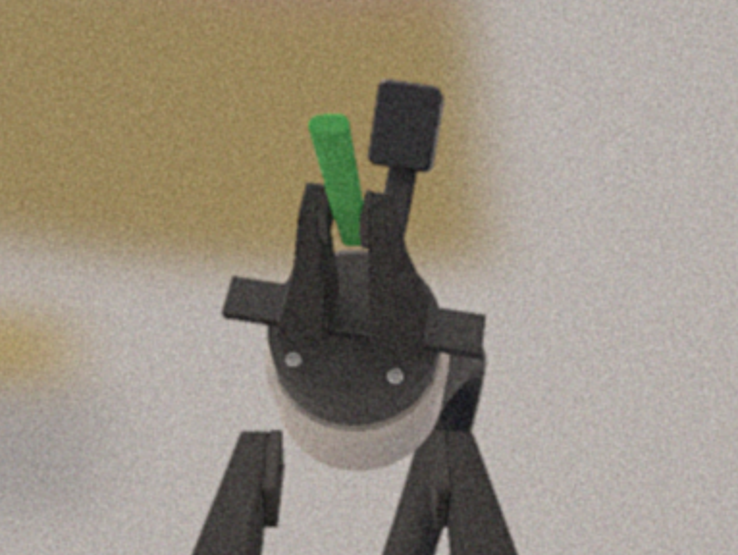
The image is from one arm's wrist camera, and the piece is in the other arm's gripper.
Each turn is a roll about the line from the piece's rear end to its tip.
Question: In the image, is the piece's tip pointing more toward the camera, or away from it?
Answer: toward
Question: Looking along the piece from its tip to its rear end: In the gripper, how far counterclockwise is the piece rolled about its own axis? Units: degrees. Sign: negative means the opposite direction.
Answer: 11
